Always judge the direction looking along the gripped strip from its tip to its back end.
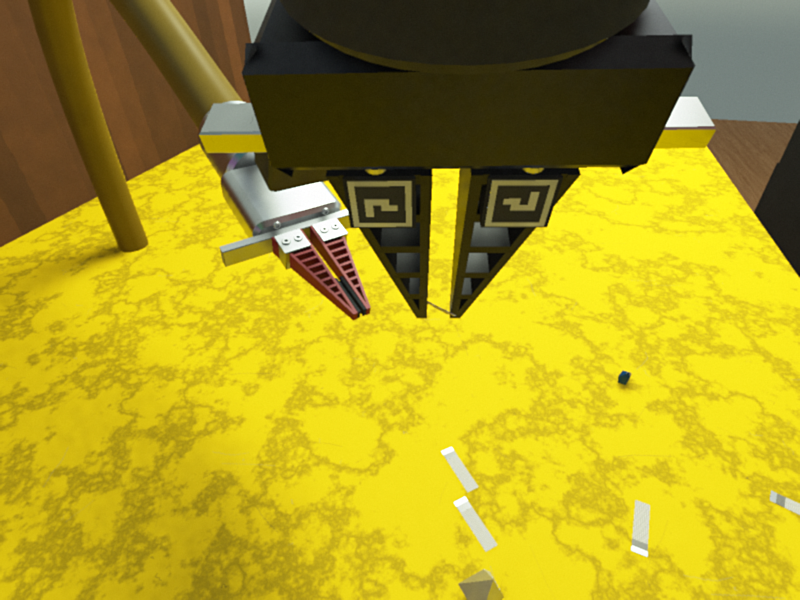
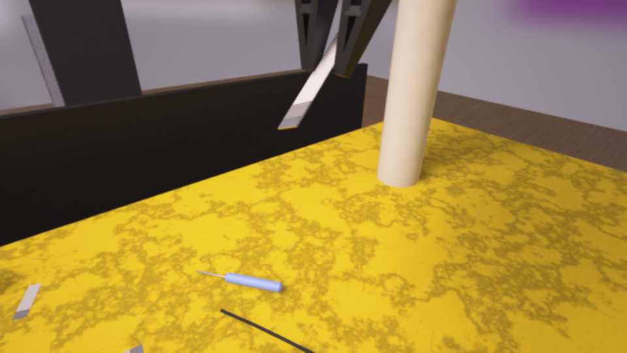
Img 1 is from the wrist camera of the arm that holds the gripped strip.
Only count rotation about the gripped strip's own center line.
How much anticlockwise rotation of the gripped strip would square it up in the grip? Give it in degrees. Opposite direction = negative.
-27
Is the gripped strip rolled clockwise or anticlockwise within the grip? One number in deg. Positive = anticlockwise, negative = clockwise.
27
